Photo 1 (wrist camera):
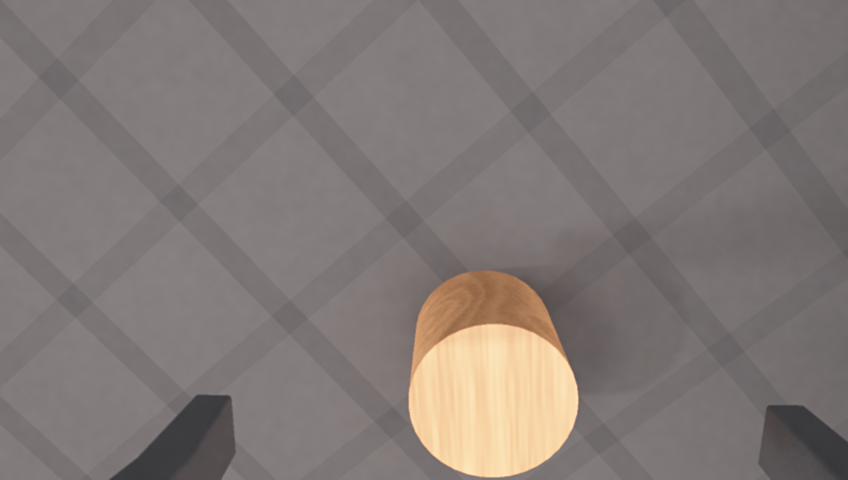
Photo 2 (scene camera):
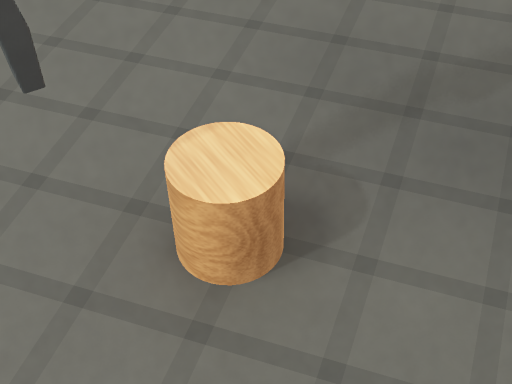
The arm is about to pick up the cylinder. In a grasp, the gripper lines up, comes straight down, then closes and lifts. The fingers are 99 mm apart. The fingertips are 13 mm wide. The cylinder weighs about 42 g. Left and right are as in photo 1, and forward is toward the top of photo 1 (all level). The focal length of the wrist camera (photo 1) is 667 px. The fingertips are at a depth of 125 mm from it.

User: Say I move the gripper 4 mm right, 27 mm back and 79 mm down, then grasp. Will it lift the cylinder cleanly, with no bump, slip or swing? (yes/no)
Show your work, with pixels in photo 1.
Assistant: Open fingertips: [330, 371] and [647, 376]
Their height above the table: 12 mm
Way in: clear.
The fingers overlap it by 34 mm from their tips.
Width at the pads: 43 mm
Once gripped, the pads press on it about 10° from head-on.
Weight: about 42 g
Center of mass: [487, 365], 8 mm horizontally from the middle of where it's gripped
The pads can hold that.
Answer: yes
